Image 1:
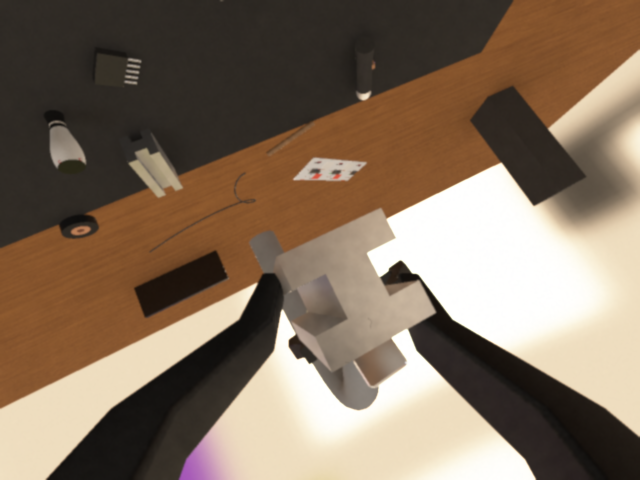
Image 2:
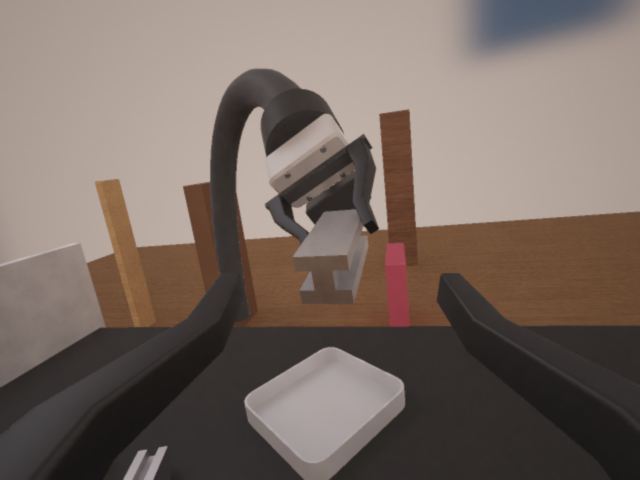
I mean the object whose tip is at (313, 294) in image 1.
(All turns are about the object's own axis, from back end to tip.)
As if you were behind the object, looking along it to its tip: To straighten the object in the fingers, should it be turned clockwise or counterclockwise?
Clockwise

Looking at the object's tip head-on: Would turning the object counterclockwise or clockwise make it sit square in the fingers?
Counterclockwise

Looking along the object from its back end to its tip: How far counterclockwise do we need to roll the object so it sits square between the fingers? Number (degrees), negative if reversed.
-26.7

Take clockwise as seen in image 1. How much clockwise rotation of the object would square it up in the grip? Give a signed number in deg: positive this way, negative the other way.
26.7
